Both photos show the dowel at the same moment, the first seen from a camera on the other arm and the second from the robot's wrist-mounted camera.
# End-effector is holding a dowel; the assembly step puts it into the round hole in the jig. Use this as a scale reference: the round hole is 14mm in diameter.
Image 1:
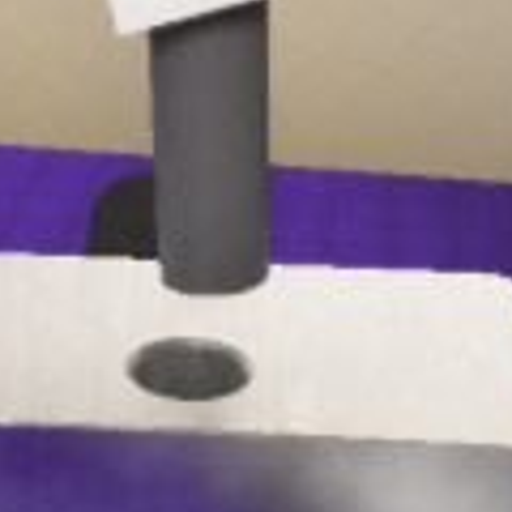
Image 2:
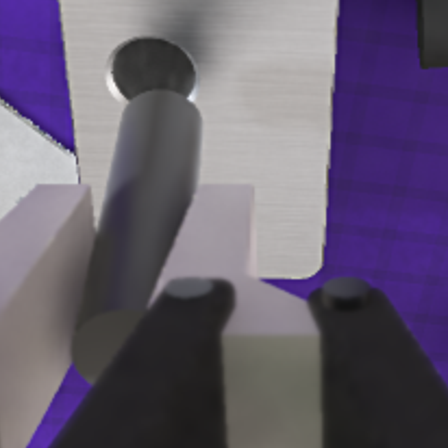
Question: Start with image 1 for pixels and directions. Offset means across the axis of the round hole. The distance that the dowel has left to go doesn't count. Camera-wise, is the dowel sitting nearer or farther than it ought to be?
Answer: farther
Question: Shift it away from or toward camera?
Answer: Toward
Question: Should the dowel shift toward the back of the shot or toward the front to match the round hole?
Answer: Toward the front
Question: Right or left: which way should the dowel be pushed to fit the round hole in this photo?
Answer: It should be pushed to the left.
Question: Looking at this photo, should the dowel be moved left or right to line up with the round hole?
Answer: It should be moved left.
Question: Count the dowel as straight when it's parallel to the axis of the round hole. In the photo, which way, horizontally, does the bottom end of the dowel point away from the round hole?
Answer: Right
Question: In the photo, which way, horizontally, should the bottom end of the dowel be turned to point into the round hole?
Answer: Left
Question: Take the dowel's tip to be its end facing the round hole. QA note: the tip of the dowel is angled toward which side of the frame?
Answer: Right
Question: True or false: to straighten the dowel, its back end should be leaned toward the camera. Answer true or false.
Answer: true
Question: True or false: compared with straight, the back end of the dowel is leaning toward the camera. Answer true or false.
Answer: false
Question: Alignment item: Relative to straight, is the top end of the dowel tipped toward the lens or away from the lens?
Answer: The top end is tipped 3.2° away from the lens.
